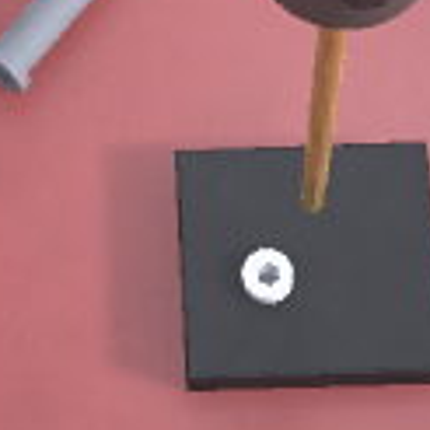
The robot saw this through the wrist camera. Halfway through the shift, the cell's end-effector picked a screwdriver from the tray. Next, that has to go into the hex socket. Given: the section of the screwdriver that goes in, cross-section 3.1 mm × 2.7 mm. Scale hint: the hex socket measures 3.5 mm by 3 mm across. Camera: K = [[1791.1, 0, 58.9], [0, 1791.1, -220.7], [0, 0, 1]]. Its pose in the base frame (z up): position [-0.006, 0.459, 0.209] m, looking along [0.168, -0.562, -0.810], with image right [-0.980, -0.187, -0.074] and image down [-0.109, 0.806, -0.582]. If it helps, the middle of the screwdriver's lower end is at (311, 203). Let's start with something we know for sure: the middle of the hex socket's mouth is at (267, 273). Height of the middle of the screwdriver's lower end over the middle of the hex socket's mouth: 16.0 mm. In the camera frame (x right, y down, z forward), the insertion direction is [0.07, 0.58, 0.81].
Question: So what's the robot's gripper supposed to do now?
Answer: Swing the screwdriver's upper end 6.1° away from the camera, pivoting on its tip. Shift the screwdriver 5.2 mm left and 4.6 mm toward the camera. Then push it straight in.

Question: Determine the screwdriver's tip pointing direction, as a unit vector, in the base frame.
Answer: [0.01, -0.11, -0.99]

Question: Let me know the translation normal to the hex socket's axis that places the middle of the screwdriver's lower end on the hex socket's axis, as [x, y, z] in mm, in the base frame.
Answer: [5.1, 4.8, 0.0]

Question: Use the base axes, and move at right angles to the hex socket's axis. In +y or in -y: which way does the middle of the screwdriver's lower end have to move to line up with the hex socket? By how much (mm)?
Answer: +y, 4.8 mm

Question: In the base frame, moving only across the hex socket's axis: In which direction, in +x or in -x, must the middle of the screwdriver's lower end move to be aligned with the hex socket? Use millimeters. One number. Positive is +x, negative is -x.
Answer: 5.1
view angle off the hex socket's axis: 20.3°
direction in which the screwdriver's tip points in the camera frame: [0.09, 0.49, 0.87]
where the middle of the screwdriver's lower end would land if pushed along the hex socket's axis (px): (307, 246)
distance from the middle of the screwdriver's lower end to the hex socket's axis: 7.0 mm
